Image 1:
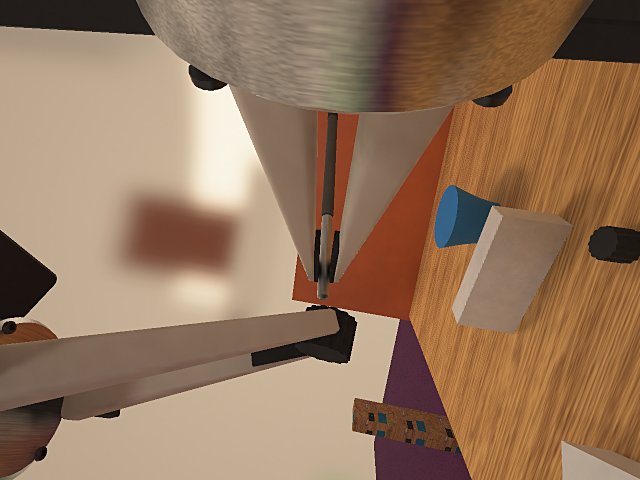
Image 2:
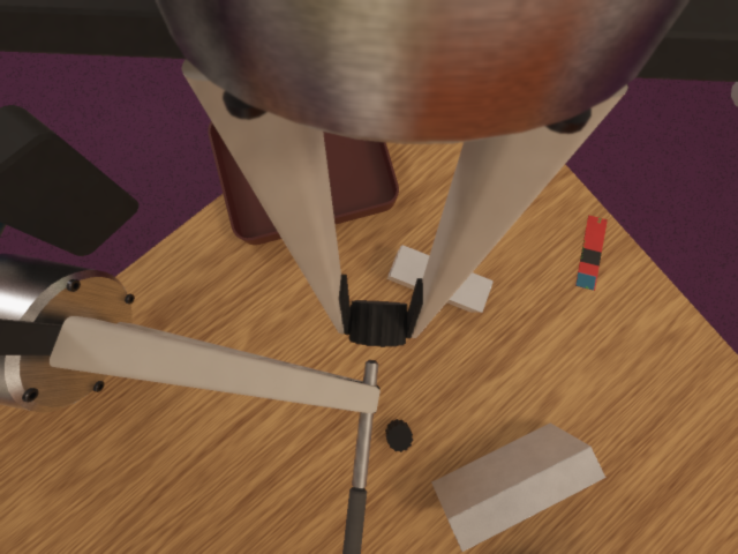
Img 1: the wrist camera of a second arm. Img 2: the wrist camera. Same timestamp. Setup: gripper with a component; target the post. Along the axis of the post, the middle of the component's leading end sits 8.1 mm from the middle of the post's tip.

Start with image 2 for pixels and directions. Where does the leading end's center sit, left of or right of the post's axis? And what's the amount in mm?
Right, 1 mm

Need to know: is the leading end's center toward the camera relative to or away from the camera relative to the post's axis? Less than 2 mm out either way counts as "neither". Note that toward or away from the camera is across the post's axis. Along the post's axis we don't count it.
Away

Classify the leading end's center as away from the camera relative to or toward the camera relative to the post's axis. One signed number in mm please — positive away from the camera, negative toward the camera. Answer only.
5

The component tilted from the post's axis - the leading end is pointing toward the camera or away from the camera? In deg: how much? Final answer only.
Away, 12°

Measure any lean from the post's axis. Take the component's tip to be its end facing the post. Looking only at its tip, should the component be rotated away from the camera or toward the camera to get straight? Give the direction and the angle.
Toward the camera, 12°

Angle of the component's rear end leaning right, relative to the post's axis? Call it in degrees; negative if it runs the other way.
-3
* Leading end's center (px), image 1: [331, 316]
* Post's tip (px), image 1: [322, 299]
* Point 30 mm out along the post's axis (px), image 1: [319, 364]
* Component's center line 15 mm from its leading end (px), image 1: [323, 347]
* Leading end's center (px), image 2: [377, 341]
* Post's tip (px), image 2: [372, 359]
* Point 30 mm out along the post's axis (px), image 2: [379, 291]
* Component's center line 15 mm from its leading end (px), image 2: [379, 308]
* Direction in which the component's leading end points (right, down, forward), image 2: [-0.05, 1.00, -0.01]
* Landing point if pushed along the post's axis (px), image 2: [375, 360]
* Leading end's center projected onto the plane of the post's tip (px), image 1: [331, 300]

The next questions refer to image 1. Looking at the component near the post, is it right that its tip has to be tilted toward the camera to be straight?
Yes

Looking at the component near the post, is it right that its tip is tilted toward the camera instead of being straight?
No
